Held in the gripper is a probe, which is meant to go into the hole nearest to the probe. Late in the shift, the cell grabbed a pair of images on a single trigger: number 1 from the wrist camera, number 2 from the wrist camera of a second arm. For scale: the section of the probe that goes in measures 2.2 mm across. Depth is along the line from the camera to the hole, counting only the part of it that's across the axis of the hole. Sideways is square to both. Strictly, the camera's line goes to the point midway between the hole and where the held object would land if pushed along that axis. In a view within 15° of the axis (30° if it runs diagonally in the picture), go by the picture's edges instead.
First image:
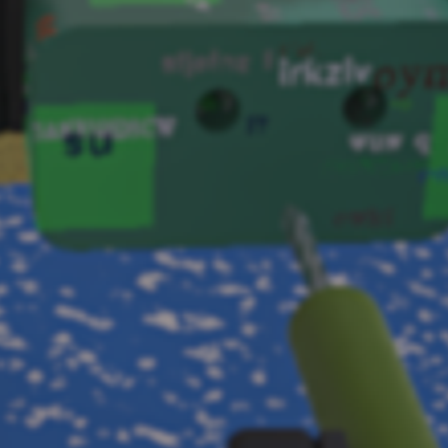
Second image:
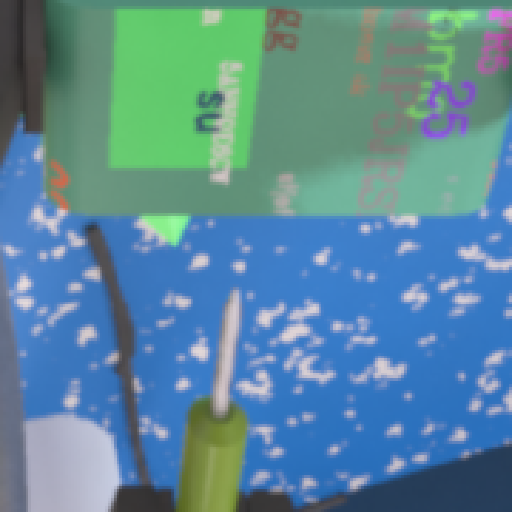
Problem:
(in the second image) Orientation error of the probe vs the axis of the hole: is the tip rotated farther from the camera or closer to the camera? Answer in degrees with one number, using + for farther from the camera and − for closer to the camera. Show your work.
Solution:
Tip at [235, 288]
30 mm back along its center line: [214, 442]
If it were straight, that would be at [216, 447]
The difference has a component of 4.4 px farther from the camera
At about 6.08 px/mm, that's 4.4 / 6.08 = 0.7 mm
Its tail end leans asin(0.7 / 30) = 1° that way, so its tip points closer to the camera
Final answer: -1

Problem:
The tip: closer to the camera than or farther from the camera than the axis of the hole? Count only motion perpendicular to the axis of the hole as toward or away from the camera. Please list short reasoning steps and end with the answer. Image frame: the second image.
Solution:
The second image: tip at [235, 288], hole at [219, 158]
The first image: tip at [287, 203], hole at [217, 110]
Let g be the gap along the axis, d the offset away from the second image's camera, and s the offset to the right in the second image
s ≈ 3.6 mm
In the second image it looks 15.4 mm out along the axis: 0.77 g - 0.63 d + 0.01 s = 15.4
In the first image it looks 10.8 mm out along the axis: 0.37 g + 0.91 d + 0.16 s = 10.8
Solving: g = 21.9 mm, d = 2.3 mm
Final answer: Farther
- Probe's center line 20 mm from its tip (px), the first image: [323, 299]
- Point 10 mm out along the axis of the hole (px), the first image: [230, 145]
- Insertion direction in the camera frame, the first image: [-0.07, -0.55, 0.83]
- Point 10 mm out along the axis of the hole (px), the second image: [212, 225]
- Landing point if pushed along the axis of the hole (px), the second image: [253, 150]
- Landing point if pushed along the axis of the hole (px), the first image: [253, 123]

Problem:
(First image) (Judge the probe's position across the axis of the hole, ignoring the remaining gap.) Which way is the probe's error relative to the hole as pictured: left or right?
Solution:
Right

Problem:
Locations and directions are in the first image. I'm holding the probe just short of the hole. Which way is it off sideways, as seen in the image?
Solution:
Right.

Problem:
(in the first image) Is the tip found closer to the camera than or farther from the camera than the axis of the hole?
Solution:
Farther
